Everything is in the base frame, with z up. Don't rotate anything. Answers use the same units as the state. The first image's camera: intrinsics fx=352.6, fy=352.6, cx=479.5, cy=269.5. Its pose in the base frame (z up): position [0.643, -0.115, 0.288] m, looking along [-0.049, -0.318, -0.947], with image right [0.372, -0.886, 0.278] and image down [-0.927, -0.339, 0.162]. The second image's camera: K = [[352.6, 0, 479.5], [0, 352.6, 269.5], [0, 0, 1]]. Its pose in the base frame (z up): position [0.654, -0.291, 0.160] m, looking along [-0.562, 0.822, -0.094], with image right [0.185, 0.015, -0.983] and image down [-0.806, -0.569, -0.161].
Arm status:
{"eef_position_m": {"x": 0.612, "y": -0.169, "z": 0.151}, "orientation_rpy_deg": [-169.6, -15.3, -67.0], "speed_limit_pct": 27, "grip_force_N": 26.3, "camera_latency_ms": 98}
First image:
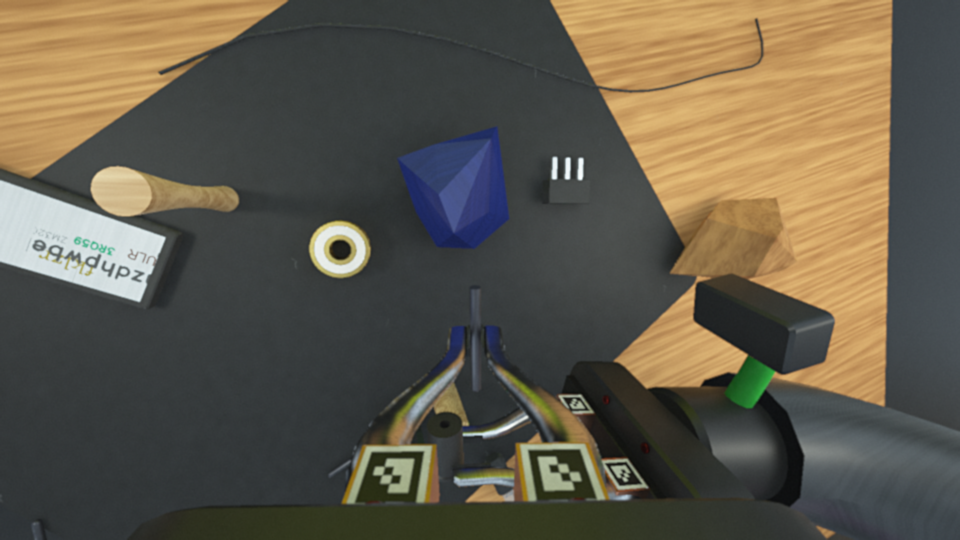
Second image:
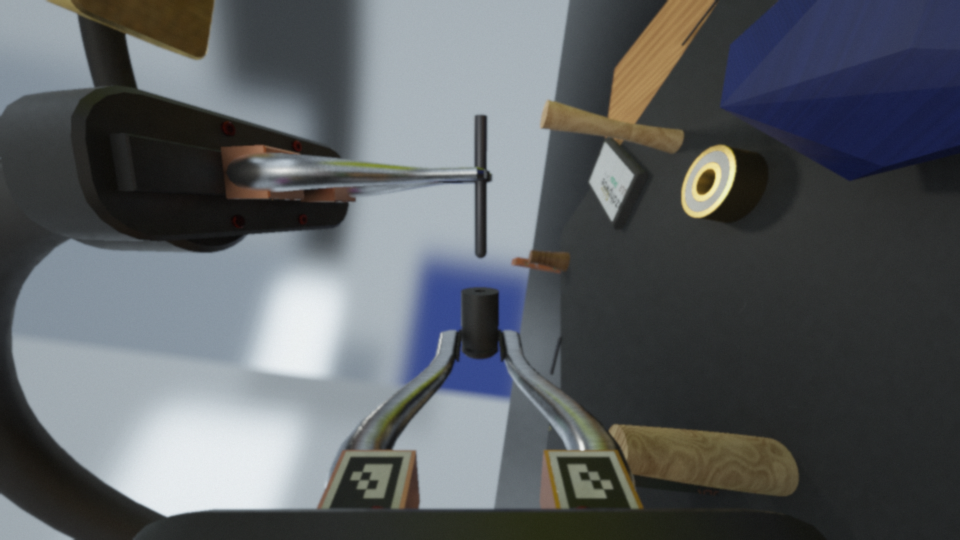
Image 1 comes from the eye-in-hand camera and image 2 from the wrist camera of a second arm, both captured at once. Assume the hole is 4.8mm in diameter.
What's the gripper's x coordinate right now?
0.612
